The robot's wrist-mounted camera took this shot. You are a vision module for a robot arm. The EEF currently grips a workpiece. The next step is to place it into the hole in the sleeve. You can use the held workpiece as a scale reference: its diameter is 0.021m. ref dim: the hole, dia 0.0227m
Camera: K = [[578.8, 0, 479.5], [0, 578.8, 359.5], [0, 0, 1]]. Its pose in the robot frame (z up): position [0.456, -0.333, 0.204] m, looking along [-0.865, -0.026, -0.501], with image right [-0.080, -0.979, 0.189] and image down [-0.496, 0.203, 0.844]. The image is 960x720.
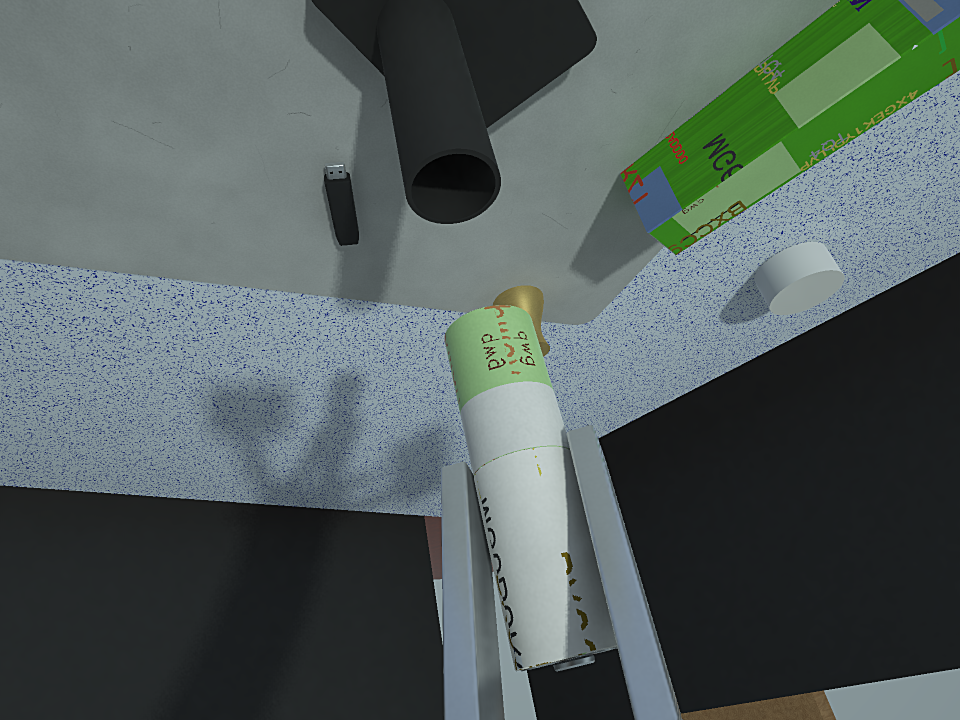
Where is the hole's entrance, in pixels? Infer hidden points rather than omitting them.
(453, 189)
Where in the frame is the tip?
(488, 330)
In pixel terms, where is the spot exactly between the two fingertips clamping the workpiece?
(523, 462)
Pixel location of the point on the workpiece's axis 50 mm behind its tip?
(543, 544)
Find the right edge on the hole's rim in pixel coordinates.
(495, 178)
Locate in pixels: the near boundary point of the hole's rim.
(445, 155)
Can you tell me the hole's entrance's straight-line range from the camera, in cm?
16.1 cm
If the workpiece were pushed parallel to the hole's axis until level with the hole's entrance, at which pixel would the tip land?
(456, 200)
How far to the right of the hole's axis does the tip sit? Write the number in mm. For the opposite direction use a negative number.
0.1
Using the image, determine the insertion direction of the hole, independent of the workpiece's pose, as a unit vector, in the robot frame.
[0.00, 0.00, -1.00]
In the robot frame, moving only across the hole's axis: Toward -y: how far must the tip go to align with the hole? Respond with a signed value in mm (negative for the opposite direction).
-0.4
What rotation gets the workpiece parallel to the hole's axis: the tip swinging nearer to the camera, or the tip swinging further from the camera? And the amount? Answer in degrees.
further, 1°
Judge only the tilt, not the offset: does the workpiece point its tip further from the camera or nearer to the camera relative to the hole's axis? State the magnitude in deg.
nearer, 1°
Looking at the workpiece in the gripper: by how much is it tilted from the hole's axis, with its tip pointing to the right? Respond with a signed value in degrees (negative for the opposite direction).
-1
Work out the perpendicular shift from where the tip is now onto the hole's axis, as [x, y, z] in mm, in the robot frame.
[4.1, 0.4, 0.0]
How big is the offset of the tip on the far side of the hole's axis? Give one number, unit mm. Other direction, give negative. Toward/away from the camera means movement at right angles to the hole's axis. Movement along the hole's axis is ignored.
4.2
